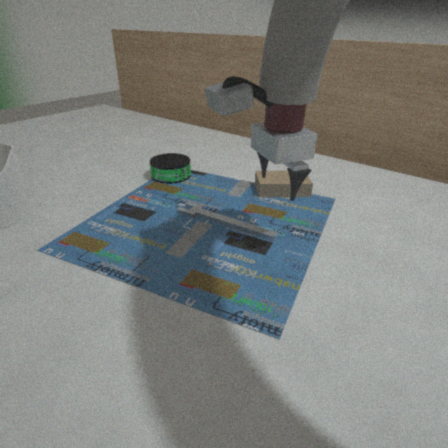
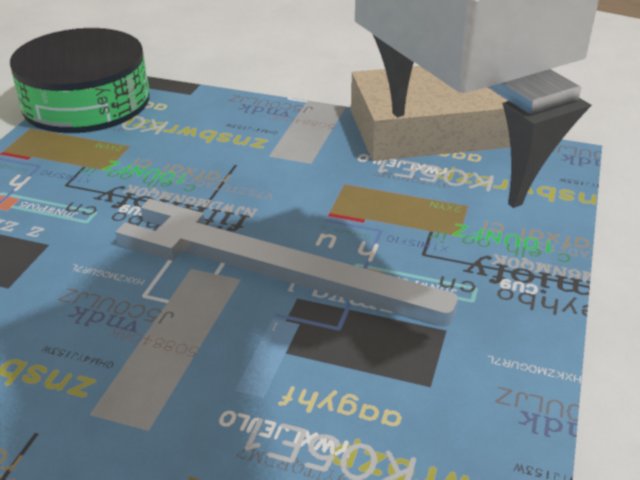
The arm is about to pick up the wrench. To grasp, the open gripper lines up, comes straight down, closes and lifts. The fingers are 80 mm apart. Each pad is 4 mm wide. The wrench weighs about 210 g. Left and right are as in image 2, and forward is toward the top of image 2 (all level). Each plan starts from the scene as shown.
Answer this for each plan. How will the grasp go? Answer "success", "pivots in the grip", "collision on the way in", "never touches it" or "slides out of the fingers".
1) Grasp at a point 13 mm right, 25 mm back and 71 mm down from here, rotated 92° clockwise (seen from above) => never touches it
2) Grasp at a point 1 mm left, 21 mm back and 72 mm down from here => slides out of the fingers
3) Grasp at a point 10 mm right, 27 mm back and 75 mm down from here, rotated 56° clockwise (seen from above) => never touches it
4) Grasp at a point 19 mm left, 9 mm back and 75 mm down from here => pivots in the grip
